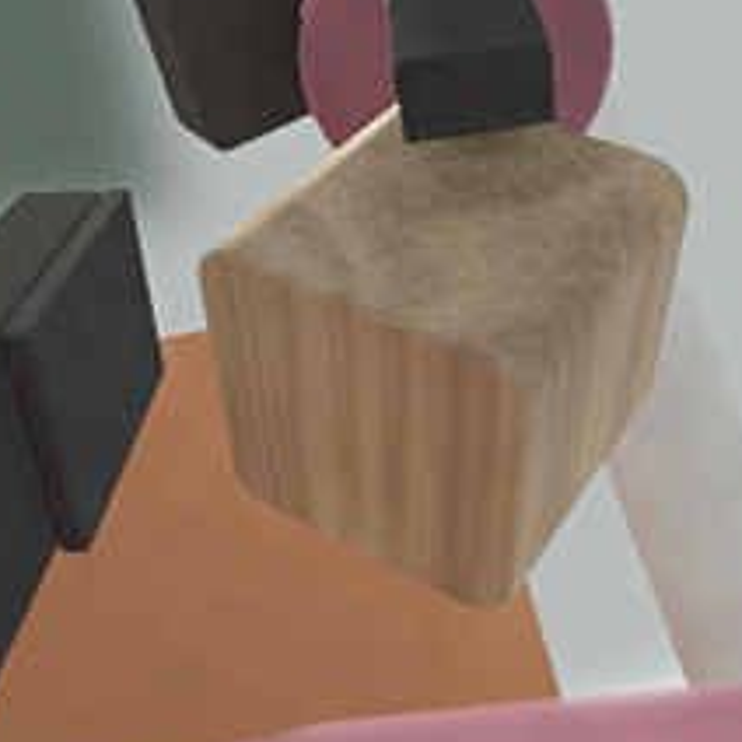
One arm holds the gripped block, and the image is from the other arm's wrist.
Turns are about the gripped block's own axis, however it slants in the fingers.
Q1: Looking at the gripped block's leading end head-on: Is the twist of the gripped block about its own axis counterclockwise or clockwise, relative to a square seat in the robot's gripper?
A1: Clockwise
